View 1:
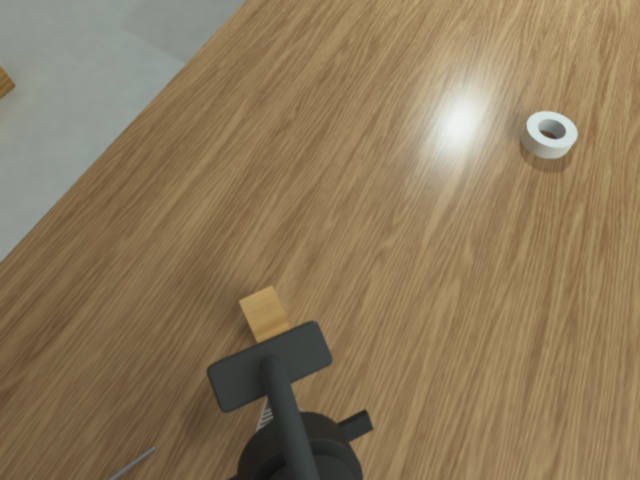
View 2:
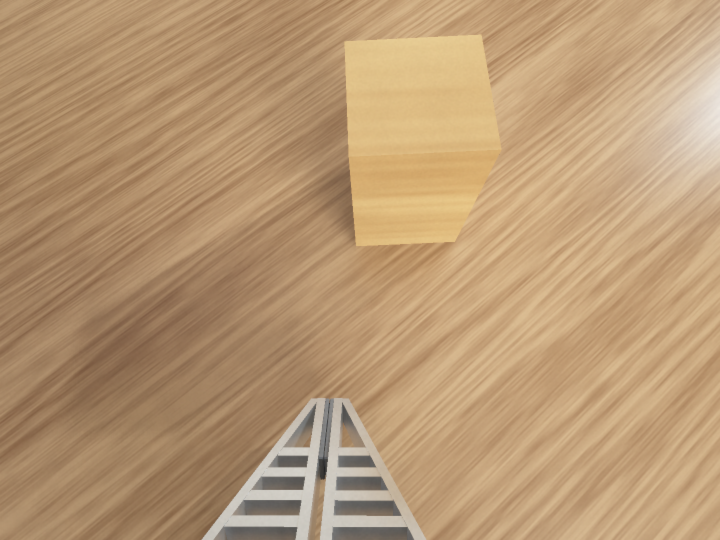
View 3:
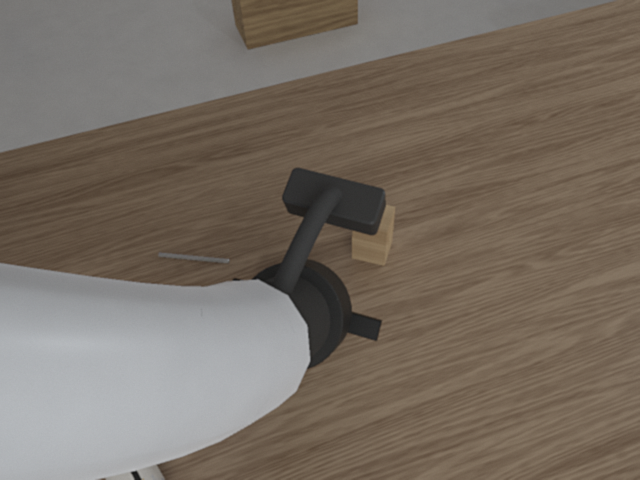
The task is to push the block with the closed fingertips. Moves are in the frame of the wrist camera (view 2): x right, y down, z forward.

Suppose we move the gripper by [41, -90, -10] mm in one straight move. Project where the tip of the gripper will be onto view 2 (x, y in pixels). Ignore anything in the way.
[505, 37]

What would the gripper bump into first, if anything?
The block

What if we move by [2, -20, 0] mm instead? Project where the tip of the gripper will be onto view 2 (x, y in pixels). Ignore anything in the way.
[339, 329]
